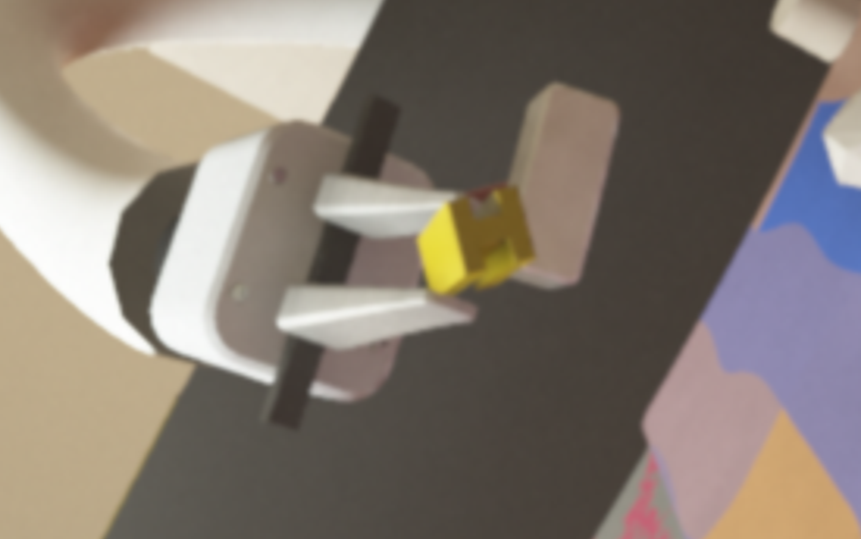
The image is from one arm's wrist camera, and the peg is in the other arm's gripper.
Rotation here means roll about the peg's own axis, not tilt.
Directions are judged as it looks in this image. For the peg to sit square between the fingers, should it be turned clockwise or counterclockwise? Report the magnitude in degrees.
31 deg clockwise
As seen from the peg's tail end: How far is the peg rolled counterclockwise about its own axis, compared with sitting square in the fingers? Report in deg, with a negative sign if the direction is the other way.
-31
